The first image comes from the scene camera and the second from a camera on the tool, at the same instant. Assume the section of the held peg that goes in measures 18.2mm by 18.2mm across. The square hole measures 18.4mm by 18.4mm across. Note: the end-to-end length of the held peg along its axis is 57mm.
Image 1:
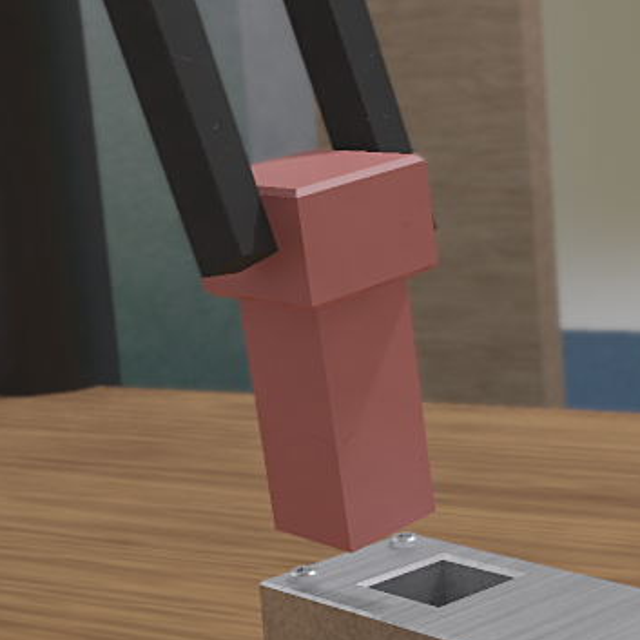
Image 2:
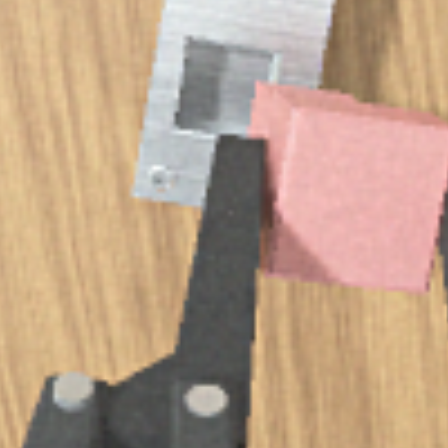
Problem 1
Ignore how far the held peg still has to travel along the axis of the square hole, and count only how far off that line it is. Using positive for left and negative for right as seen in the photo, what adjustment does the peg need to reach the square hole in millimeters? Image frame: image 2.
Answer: +13.6 mm
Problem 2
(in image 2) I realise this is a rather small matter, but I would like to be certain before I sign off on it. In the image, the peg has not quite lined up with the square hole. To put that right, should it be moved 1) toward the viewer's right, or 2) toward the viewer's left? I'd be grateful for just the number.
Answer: 2
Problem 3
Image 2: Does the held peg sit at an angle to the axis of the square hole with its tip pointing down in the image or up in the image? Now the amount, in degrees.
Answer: 1.6 degrees down
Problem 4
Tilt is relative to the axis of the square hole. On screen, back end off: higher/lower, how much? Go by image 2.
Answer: Higher, 1.6°
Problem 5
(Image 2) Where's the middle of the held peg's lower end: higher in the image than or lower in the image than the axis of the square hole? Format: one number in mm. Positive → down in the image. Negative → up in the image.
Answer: 5.9
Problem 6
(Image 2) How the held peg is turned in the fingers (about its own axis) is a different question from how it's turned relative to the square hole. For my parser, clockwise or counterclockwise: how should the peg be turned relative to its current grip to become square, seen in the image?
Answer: counterclockwise
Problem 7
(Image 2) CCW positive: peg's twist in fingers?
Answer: -4.5°
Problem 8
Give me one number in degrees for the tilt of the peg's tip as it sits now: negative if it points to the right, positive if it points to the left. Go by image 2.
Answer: +6.8°
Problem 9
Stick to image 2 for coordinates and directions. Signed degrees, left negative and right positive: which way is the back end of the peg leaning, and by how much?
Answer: +6.8°
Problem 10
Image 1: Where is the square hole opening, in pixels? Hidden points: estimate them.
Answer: [441, 578]
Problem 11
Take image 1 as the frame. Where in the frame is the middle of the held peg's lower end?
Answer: [355, 520]
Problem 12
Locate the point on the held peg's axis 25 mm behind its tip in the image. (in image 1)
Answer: [334, 371]
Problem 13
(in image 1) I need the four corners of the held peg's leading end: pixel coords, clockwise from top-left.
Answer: [275, 529], [358, 490], [435, 511], [351, 553]
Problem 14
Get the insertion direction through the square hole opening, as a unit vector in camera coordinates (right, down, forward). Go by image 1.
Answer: [0.07, 0.99, 0.15]
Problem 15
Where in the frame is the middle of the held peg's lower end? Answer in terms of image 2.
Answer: [295, 134]
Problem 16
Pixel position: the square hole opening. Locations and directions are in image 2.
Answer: [225, 92]
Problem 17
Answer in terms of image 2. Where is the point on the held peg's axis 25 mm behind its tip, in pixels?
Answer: [320, 160]
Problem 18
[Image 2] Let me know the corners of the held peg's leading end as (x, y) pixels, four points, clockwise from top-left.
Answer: [256, 81], [348, 94], [333, 185], [242, 173]
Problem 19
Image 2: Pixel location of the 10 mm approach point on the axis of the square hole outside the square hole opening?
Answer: [224, 101]
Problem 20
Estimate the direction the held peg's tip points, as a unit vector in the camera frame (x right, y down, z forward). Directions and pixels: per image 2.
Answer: [-0.14, -0.20, 0.97]
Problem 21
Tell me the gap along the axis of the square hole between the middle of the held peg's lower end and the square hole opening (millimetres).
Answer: 13.0
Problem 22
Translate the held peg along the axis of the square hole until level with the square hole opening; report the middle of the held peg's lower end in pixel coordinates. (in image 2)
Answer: [292, 120]
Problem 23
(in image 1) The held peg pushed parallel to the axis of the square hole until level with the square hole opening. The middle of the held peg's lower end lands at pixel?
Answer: [361, 599]
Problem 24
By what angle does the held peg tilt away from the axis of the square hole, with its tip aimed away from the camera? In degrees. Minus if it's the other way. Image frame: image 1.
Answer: 6.3
